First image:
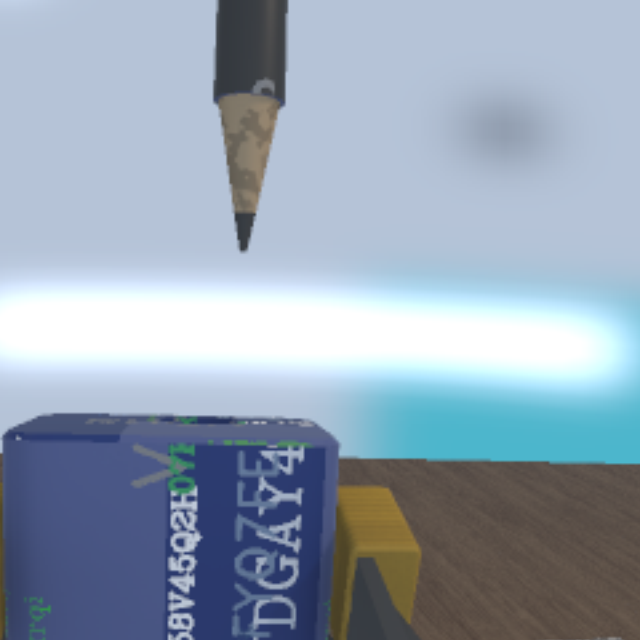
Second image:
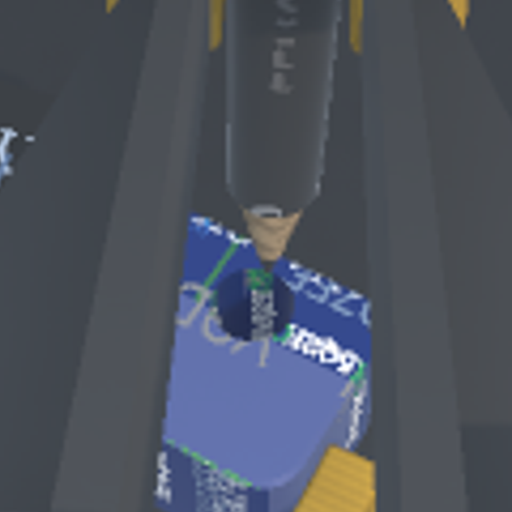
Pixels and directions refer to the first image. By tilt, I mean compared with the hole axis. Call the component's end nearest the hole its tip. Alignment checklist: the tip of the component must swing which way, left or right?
right
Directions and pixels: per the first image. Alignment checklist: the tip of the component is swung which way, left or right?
left
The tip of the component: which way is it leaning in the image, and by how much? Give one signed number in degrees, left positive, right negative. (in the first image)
2°
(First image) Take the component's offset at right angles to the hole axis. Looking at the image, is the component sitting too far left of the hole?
No
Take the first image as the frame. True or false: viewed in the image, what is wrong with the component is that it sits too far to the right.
True
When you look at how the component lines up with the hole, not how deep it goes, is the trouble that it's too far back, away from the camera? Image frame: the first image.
No
